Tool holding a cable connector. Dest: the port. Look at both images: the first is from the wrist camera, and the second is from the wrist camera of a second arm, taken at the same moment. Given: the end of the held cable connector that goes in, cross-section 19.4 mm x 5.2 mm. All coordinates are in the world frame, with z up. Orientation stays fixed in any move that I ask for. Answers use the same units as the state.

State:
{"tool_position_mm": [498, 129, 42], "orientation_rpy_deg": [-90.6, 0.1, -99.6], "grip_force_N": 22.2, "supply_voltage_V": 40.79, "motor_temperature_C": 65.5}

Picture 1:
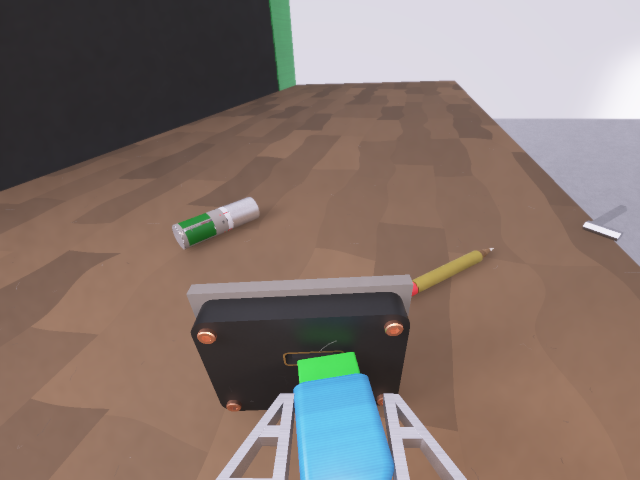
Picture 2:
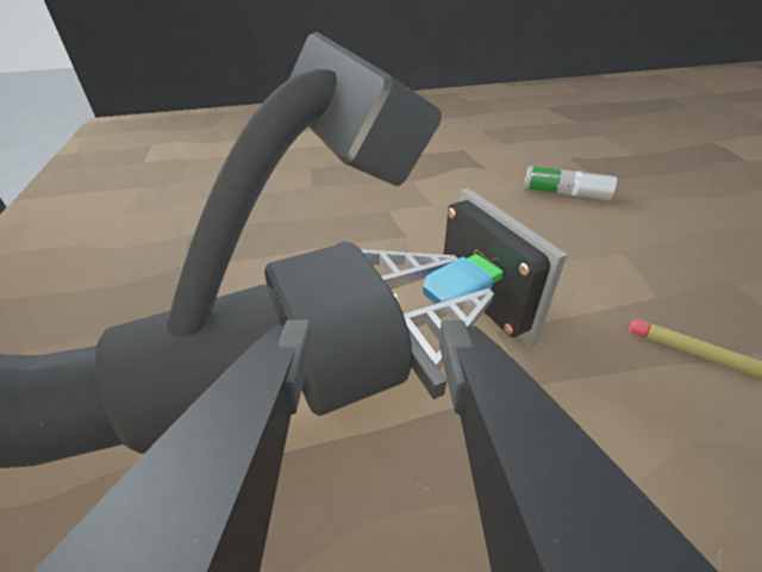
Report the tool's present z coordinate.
42 mm

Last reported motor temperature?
65.5 C
